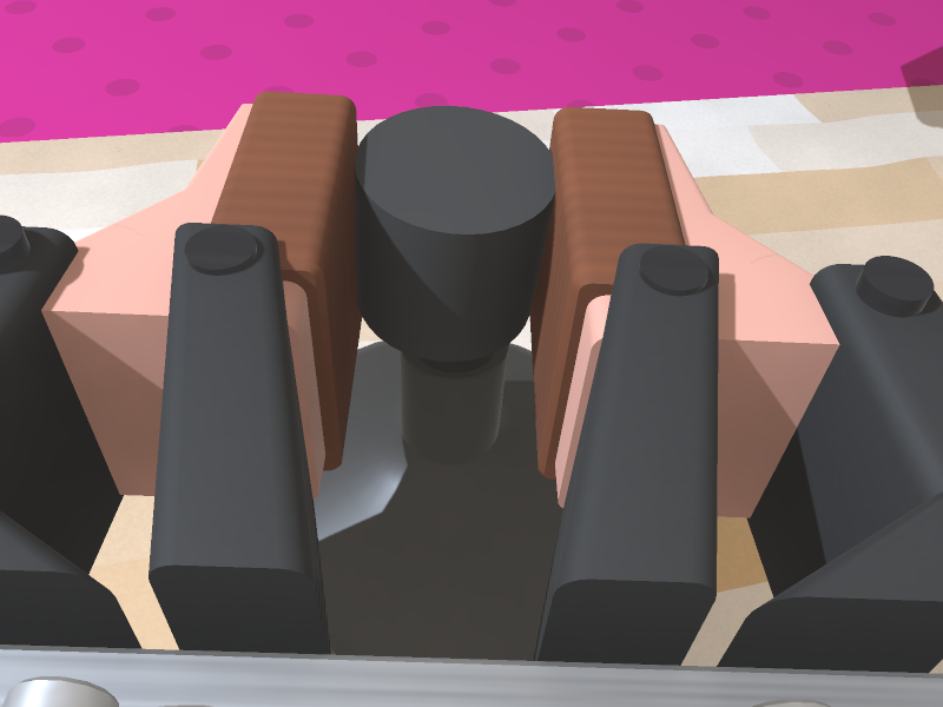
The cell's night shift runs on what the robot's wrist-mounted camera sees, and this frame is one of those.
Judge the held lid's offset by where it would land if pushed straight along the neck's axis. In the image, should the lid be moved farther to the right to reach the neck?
Yes
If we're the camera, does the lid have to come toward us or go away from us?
away from us
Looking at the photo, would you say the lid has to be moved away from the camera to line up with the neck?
Yes
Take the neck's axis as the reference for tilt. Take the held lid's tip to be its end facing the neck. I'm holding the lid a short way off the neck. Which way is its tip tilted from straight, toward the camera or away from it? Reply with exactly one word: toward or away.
away
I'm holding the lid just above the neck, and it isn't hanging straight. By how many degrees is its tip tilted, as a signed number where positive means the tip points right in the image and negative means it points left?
-2°
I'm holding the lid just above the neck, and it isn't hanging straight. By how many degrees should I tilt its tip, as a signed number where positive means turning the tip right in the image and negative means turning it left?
2°
